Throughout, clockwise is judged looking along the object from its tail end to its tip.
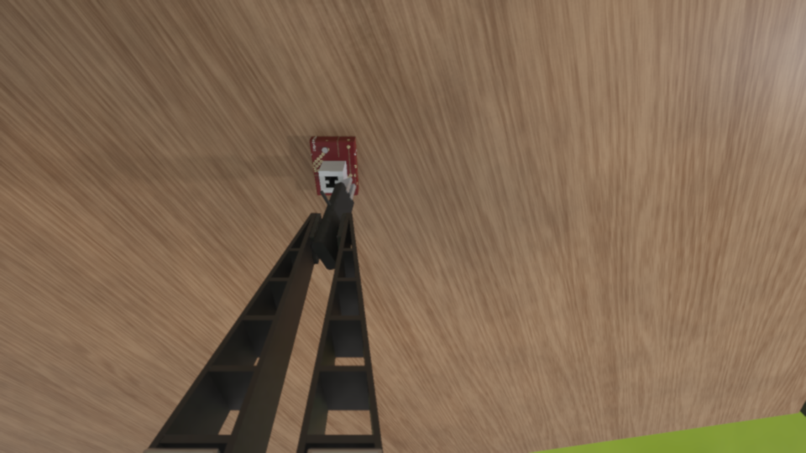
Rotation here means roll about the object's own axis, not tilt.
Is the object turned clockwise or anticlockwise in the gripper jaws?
Anticlockwise
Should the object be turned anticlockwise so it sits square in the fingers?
No
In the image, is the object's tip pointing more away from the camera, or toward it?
Away
